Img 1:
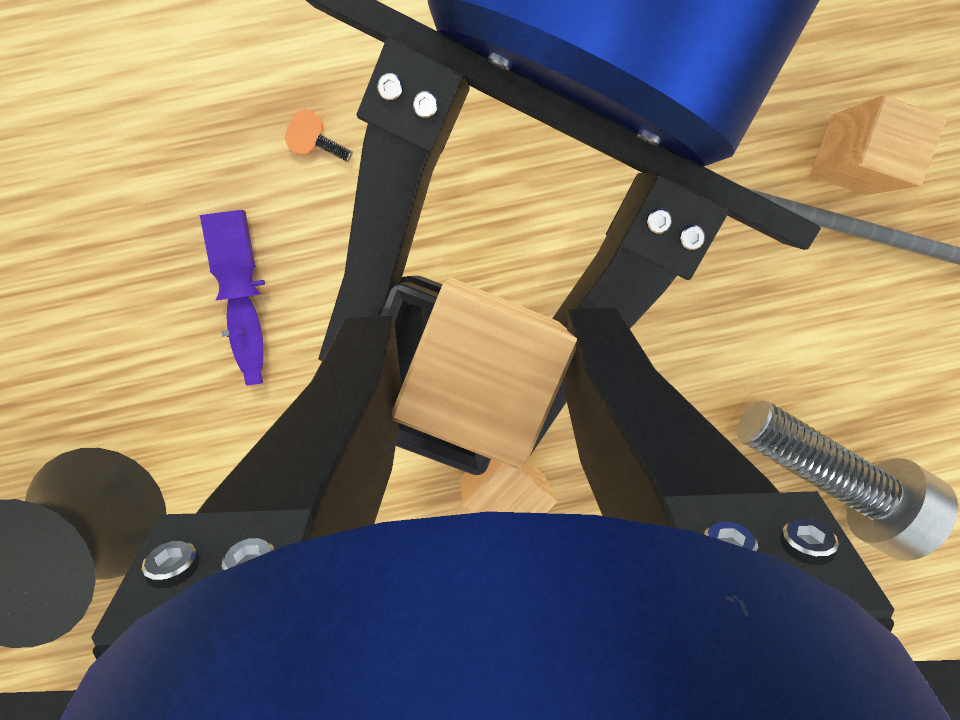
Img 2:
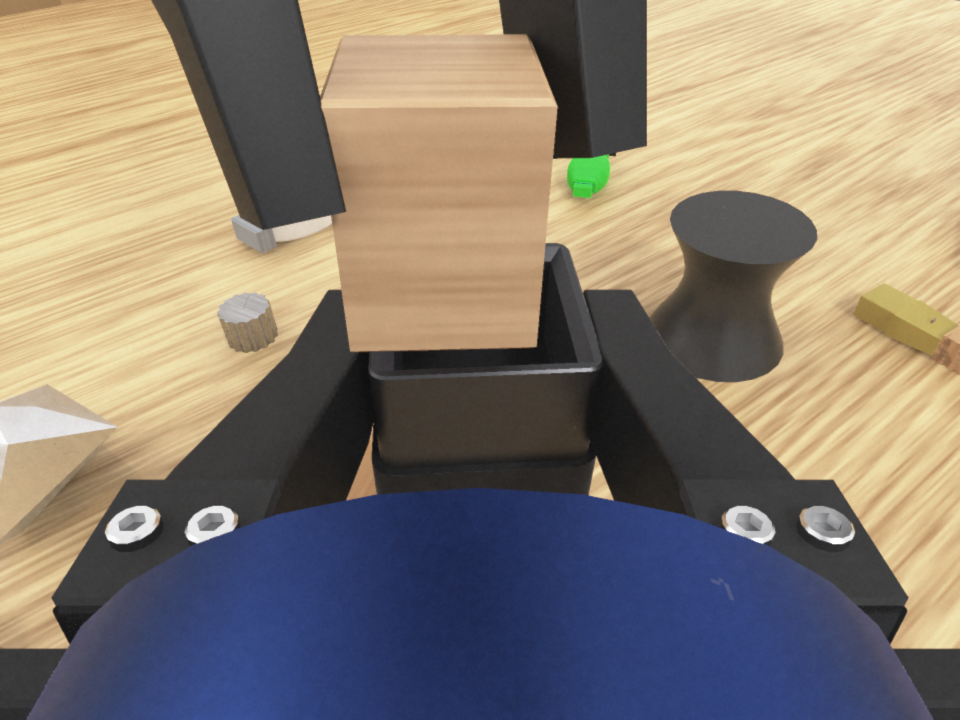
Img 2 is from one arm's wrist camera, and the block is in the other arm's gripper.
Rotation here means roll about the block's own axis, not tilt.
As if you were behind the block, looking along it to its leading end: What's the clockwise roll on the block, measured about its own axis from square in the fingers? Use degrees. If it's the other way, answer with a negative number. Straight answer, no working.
24
